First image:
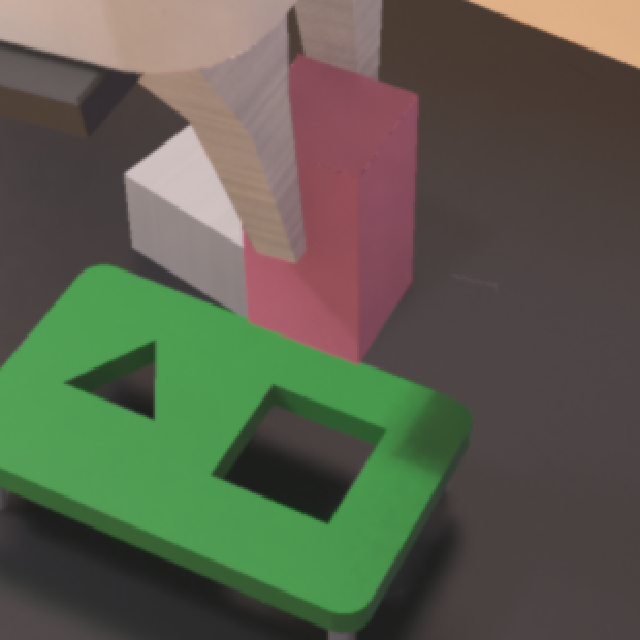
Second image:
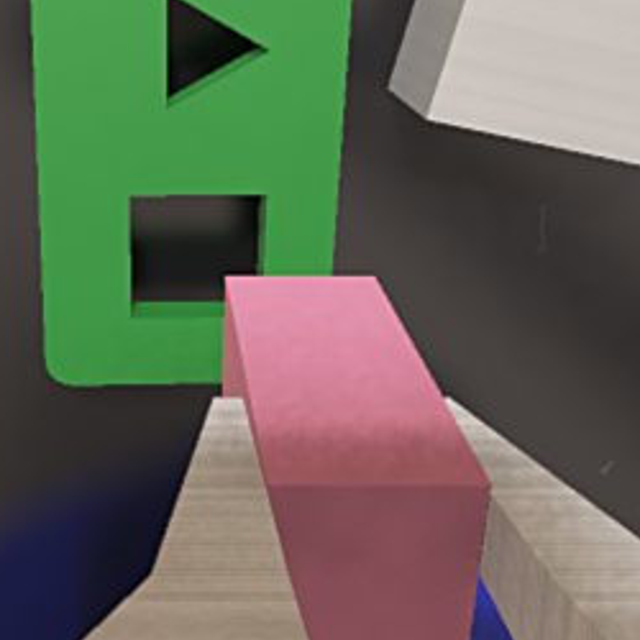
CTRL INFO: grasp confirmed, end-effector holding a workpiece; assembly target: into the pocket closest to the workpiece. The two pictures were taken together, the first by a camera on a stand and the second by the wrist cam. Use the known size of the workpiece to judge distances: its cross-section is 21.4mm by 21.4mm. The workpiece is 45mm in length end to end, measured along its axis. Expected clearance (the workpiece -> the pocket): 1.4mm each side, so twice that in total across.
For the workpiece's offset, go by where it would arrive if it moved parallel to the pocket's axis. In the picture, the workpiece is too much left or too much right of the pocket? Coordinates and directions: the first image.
Too much right

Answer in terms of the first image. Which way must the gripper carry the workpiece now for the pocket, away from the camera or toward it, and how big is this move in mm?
Toward the camera, 10.7 mm.

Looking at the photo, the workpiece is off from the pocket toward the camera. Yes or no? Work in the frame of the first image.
No

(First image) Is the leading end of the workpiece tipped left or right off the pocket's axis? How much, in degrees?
Right, 1°

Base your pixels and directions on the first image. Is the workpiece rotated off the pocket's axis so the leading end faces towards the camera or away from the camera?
Away

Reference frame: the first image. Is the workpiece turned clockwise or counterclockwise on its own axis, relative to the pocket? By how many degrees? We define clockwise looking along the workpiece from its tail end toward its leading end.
0°

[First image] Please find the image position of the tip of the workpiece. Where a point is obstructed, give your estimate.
(331, 302)

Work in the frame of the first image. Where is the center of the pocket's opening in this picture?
(299, 451)

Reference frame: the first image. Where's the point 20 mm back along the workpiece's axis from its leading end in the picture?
(329, 224)

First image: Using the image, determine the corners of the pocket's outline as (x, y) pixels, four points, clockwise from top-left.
(273, 383), (387, 429), (328, 524), (209, 475)

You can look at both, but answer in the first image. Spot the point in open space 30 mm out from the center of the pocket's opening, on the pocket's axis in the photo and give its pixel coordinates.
(298, 345)

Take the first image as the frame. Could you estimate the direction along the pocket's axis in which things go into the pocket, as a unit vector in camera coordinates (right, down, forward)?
[-0.04, 0.68, 0.73]

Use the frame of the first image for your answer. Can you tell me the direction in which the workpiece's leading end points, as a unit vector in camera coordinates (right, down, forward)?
[-0.02, 0.66, 0.75]

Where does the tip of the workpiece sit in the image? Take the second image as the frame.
(295, 341)

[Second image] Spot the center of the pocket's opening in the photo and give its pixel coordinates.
(197, 257)

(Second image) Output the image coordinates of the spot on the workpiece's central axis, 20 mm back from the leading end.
(321, 422)

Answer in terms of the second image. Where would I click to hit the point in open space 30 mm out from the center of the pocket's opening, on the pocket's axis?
(215, 343)

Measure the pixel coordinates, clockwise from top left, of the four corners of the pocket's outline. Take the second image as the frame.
(129, 195), (267, 194), (261, 317), (130, 319)

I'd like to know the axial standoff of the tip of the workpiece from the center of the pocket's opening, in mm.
29.5 mm

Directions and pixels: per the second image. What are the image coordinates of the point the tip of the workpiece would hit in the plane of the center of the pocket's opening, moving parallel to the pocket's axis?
(263, 257)

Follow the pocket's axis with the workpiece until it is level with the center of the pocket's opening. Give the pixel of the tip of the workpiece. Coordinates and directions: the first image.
(330, 407)
